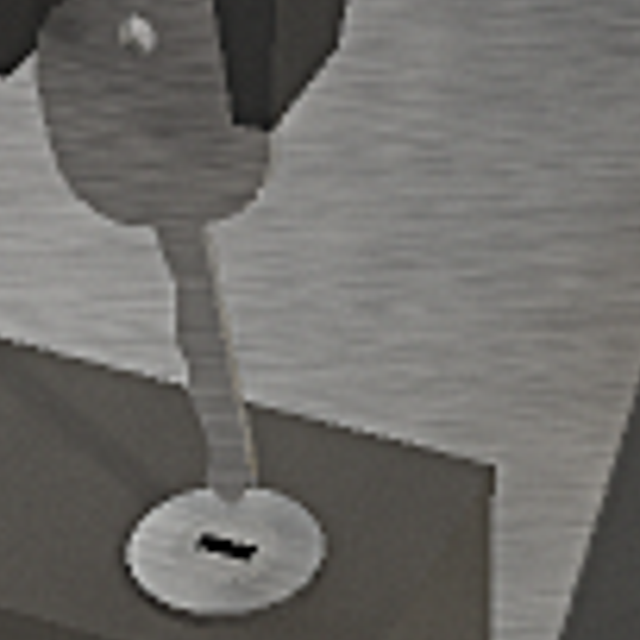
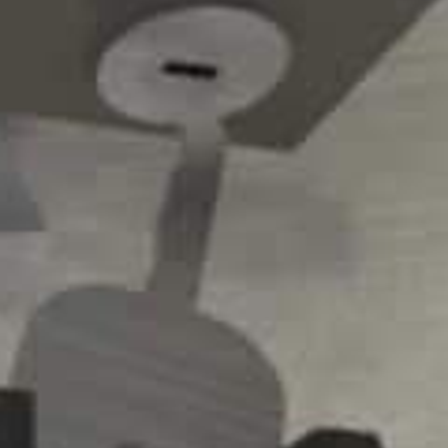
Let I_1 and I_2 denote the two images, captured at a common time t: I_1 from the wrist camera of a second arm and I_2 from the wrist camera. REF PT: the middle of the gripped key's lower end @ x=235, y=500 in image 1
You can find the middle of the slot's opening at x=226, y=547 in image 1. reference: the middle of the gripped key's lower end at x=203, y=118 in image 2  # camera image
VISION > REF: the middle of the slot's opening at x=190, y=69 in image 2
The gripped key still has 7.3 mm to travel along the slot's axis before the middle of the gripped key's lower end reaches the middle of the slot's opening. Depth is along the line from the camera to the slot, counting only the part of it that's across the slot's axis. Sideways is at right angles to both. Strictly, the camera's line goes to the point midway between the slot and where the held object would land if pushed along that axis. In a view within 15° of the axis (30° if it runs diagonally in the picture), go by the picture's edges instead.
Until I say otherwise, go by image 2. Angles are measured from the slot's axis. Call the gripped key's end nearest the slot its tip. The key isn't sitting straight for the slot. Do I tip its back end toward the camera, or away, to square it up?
Away
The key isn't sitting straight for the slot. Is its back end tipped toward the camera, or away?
Toward
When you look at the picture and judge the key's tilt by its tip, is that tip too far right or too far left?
The tip is too far right.
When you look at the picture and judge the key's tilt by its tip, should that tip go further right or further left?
The tip should go further left.
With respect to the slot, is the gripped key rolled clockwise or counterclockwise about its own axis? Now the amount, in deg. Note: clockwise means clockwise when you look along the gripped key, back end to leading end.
Can't tell exactly from this view: somewhere between 8.0° clockwise and 20.0° counterclockwise. A closer look or another angle would help.
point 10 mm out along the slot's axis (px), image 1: x=222, y=480
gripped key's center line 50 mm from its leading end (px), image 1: x=149, y=68
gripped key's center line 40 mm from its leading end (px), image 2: x=152, y=359
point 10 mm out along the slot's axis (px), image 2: x=192, y=137
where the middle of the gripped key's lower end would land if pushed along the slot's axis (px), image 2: x=201, y=69
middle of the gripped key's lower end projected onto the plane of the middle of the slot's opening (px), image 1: x=238, y=548
